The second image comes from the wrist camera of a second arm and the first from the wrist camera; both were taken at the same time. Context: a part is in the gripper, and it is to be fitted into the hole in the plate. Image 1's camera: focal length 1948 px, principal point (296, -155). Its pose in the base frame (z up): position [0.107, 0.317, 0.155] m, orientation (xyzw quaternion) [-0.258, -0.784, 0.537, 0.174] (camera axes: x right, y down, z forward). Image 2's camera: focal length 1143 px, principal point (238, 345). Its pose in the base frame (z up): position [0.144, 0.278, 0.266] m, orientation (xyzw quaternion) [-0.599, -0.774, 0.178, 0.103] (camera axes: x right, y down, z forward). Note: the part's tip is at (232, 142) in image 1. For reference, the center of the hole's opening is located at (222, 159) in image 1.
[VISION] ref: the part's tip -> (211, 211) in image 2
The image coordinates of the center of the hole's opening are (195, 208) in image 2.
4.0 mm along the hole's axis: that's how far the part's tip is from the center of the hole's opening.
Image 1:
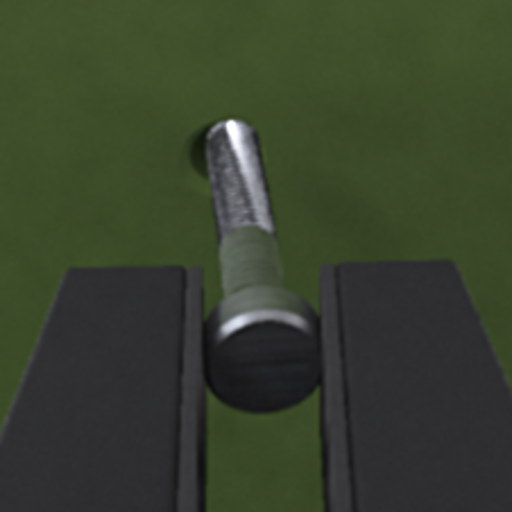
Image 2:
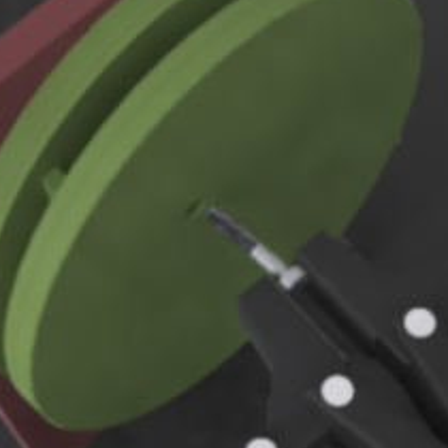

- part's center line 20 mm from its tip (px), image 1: (265, 366)
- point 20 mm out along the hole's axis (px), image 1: (254, 373)
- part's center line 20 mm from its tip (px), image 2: (298, 286)
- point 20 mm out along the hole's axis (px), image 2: (280, 281)
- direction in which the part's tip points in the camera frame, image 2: [-0.70, -0.64, 0.31]
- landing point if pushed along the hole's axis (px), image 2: (195, 197)
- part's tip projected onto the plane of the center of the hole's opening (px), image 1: (227, 107)
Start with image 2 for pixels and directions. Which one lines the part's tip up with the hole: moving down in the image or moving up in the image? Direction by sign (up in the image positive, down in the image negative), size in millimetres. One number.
-1.4
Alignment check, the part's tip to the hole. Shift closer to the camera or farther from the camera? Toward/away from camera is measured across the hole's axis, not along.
farther
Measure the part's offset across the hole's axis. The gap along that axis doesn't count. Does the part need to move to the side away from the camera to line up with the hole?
Yes
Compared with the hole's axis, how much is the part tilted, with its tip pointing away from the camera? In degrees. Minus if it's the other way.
0
